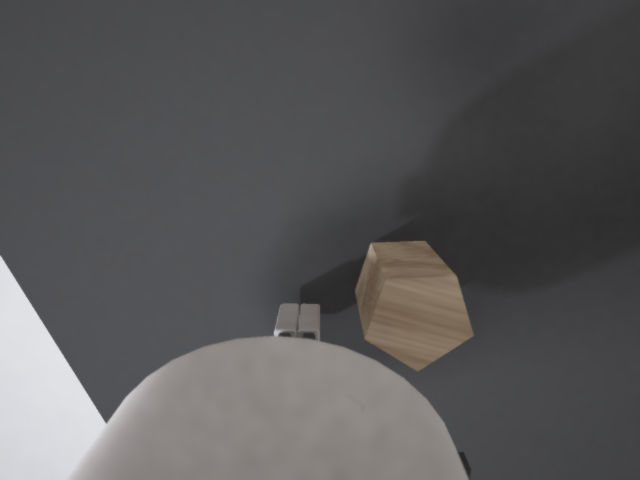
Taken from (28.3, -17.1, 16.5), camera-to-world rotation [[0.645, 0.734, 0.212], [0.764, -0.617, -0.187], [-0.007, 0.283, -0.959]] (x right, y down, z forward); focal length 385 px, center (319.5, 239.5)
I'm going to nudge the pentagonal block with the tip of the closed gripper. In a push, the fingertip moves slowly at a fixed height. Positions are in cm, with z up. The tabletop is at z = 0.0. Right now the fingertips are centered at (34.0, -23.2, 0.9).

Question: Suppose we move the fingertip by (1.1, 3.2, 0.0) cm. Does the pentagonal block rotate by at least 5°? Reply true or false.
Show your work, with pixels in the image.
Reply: The push goes from (300, 317) to (371, 293).
In the image, it goes mostly right.
The center of mass is at (407, 296). Projected to the push's height, it's at (400, 283).
The push's line passes through the center of mass.
Pushing right, through the center of mass, slides it with almost no turn.
Answer: false
